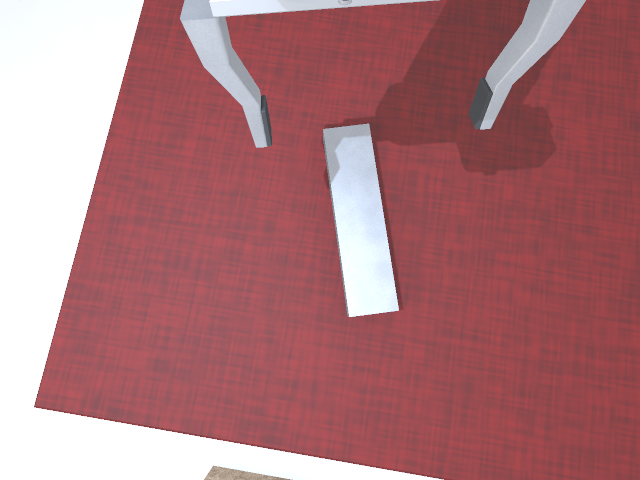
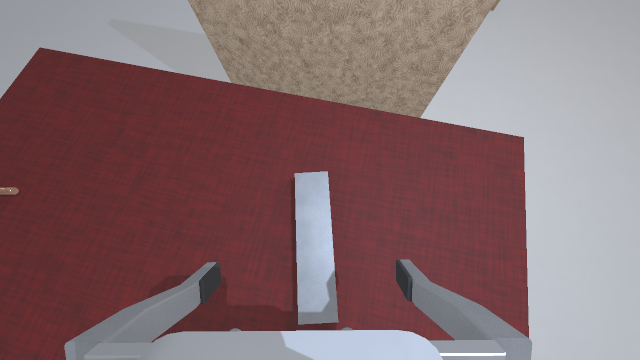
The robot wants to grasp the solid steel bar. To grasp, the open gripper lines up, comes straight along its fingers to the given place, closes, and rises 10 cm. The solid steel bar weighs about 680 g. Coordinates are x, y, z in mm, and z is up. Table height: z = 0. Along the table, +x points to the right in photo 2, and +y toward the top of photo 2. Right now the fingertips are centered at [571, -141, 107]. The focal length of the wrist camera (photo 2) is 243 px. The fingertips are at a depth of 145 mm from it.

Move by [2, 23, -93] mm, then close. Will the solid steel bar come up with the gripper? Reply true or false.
true
